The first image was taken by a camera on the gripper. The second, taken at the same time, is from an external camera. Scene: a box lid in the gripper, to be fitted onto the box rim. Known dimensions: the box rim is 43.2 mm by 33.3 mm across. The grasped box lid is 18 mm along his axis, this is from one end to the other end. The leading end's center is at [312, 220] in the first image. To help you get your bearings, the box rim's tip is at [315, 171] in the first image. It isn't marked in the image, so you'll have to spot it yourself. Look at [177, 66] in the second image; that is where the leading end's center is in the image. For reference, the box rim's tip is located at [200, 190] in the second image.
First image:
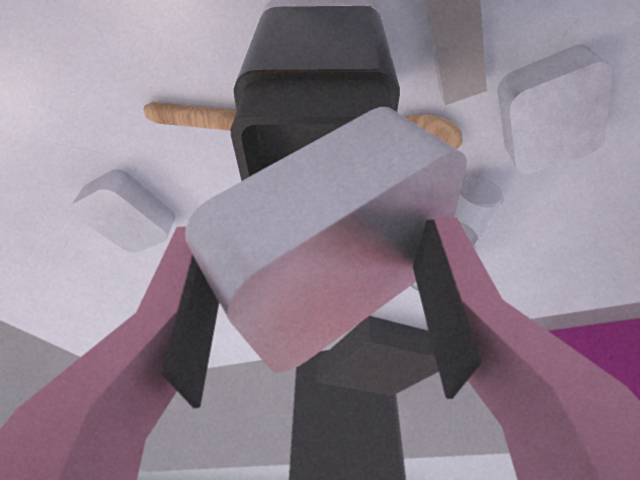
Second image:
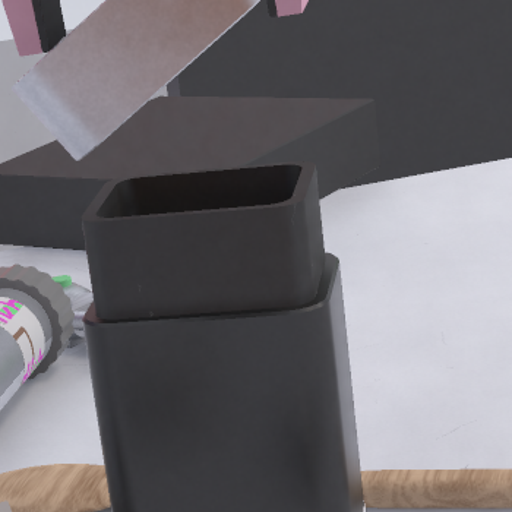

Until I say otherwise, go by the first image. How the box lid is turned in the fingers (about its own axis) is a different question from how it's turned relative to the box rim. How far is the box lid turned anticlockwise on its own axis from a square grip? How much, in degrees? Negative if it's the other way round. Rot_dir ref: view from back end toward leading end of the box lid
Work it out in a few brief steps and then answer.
Across its leading end, its midline runs from [213, 280] to [397, 168]
Square in the fingers, that would run from [208, 269] to [395, 180]
So it's rolled about 9° anticlockwise
Answer: 9

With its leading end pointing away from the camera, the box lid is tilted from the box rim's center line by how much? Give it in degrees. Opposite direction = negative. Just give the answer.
3

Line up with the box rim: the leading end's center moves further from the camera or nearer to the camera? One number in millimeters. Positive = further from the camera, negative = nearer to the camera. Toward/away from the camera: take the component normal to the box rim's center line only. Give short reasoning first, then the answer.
The first image: leading end at [312, 220], box rim at [315, 171]
The second image: leading end at [177, 66], box rim at [200, 190]
Let g be the gap along the axis, d the offset away from the first image's camera, and s the offset to the right in the first image
s ≈ -0.2 mm
In the first image it looks 10.4 mm out along the axis: 0.62 g + 0.79 d = 10.4
In the second image it looks 23.4 mm out along the axis: 0.97 g + 0.24 d + 0.06 s = 23.4
Solving: g = 25.9 mm, d = -7.2 mm
Answer: 7.2

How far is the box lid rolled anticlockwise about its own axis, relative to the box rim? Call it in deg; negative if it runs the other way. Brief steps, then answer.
Across its leading end, its midline runs from [213, 280] to [397, 168]
Matched to the box rim, that would run from [208, 270] to [395, 179]
So it's rolled about 9° anticlockwise
Answer: 9

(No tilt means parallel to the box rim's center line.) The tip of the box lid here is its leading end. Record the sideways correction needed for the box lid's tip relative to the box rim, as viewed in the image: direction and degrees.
Right, 35°

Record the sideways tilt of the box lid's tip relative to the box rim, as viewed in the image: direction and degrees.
Left, 35°
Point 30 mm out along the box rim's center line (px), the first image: [311, 254]
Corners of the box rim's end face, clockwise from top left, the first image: [226, 117], [402, 116], [385, 213], [248, 213]
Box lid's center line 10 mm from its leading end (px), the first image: [339, 249]
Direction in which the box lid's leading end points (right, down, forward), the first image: [-0.55, -0.62, 0.56]
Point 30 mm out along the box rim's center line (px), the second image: [181, 37]
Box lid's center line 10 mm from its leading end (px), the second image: [141, 26]
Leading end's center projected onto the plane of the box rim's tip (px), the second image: [194, 200]
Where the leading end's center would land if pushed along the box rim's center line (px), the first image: [315, 150]

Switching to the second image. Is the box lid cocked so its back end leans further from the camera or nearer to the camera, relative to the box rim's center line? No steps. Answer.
Further

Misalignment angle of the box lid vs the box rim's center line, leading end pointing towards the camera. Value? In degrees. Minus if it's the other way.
7
